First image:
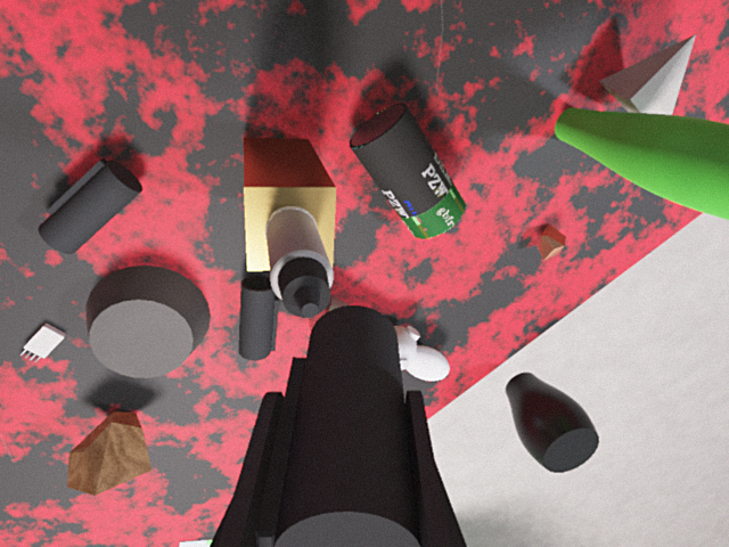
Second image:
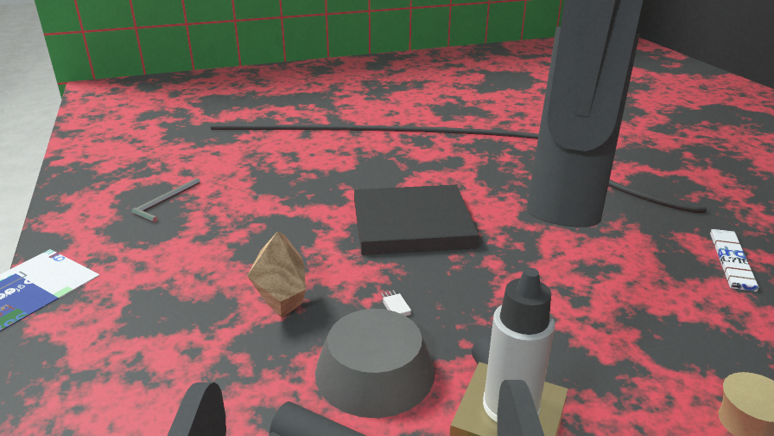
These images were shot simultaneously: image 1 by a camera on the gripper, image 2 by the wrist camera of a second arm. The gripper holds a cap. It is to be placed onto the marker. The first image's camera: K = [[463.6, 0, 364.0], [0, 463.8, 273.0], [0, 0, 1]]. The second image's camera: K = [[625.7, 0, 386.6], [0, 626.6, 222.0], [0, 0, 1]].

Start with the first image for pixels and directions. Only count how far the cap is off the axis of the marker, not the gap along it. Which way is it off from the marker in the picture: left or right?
Right

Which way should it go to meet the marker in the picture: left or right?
Left

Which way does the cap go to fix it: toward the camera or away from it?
Away from the camera, 4.8 mm.

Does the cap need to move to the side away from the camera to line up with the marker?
Yes

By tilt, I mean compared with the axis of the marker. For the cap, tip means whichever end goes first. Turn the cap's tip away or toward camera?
toward

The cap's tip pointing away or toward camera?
away

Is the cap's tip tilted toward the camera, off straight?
No.

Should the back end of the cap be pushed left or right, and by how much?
Right, 13°

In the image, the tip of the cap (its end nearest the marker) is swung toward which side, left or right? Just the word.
right
